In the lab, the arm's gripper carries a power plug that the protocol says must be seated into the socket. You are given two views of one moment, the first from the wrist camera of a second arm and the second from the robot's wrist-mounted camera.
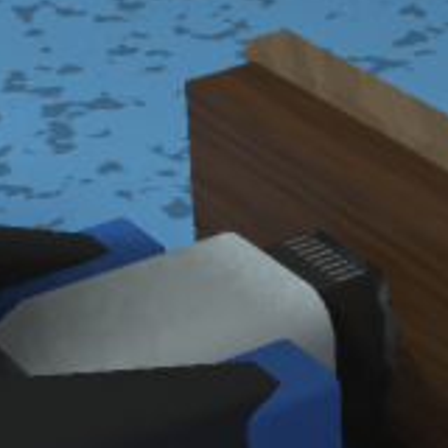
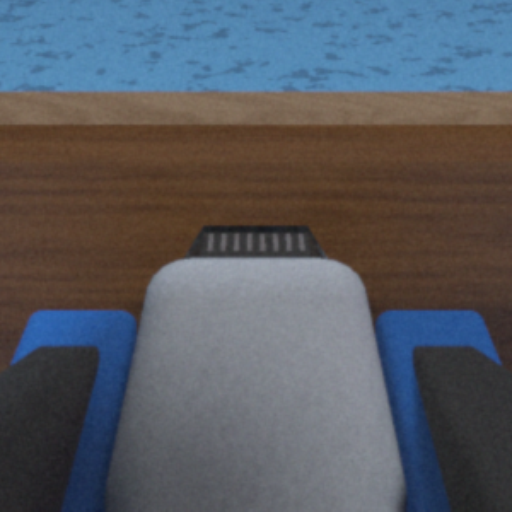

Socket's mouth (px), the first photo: (349, 293)
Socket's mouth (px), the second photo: (255, 269)
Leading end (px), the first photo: (341, 297)
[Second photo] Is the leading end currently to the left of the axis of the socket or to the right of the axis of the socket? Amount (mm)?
0 mm
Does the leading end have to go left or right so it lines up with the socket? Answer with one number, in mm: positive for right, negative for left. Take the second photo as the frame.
0
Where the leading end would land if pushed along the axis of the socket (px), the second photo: (256, 269)
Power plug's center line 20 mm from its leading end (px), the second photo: (256, 400)
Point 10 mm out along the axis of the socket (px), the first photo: (273, 321)
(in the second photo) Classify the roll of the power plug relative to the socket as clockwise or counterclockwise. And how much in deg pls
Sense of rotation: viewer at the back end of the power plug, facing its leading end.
0°
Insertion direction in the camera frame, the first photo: [0.86, -0.29, 0.42]
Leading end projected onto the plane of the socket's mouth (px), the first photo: (350, 293)
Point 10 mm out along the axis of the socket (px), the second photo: (255, 323)
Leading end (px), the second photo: (256, 275)
